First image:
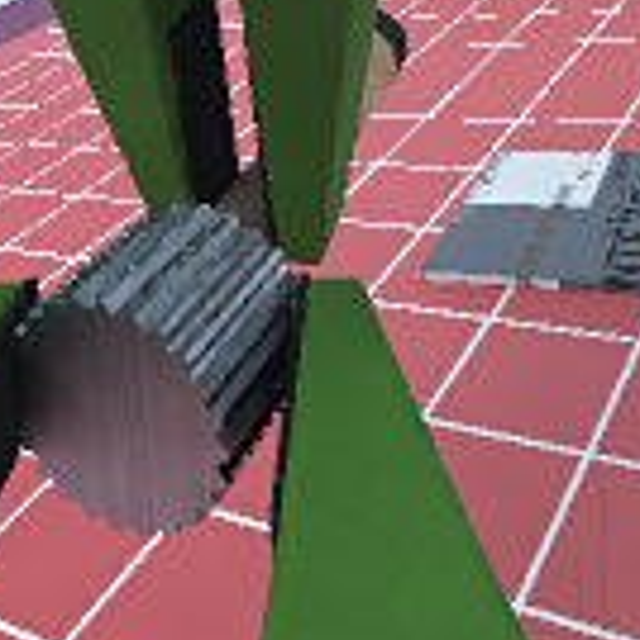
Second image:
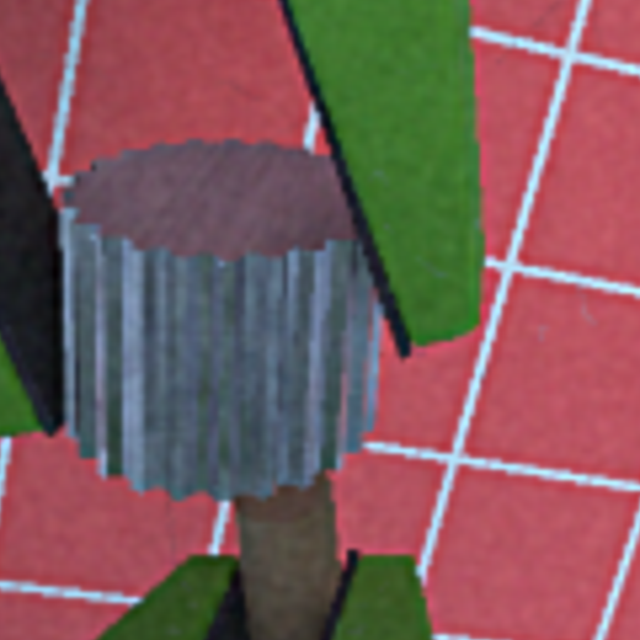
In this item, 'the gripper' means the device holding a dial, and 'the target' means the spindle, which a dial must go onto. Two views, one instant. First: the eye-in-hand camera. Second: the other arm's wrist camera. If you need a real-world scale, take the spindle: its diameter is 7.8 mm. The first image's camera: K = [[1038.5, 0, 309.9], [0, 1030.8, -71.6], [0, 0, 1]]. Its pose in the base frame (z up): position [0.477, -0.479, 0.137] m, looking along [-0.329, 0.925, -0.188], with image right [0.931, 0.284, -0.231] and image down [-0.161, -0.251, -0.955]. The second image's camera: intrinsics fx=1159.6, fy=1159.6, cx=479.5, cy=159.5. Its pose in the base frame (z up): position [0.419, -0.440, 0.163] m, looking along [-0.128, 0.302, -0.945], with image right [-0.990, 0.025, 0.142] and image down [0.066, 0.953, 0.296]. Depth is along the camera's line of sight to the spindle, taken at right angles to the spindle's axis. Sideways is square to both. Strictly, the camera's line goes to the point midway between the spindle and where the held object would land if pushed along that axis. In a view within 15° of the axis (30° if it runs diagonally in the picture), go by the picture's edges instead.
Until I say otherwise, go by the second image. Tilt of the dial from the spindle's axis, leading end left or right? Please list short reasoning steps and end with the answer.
Leading end at [225, 409]
10 mm back along its center line: [228, 289]
If it were straight, that would be at [209, 288]
The difference has a component of 18.3 px right
At about 14.29 px/mm, that's 18.3 / 14.29 = 1.3 mm
Its back end leans asin(1.3 / 10) = 7° that way, so its leading end points left
Answer: Left
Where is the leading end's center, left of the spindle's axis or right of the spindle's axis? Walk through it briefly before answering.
Leading end at [225, 409], spindle at [283, 492]
Gap along the axis ≈ 8.3 mm
Pushed straight on, it lands at [236, 503]
Its miss has a component of 47.4 px left
Scale that way ≈ 13.2 px/mm
Offset = 47.4 / 13.2 = 3.6 mm
Answer: Left
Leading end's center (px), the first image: [210, 307]
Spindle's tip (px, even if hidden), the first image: [211, 271]
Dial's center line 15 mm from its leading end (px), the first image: [126, 401]
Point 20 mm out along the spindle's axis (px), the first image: [129, 388]
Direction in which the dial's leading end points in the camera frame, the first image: [0.40, -0.22, 0.89]
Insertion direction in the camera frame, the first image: [0.28, -0.21, 0.94]
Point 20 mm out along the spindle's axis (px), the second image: [257, 259]
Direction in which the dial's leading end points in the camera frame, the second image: [-0.10, 0.94, 0.34]
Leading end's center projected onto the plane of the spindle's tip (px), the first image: [239, 263]
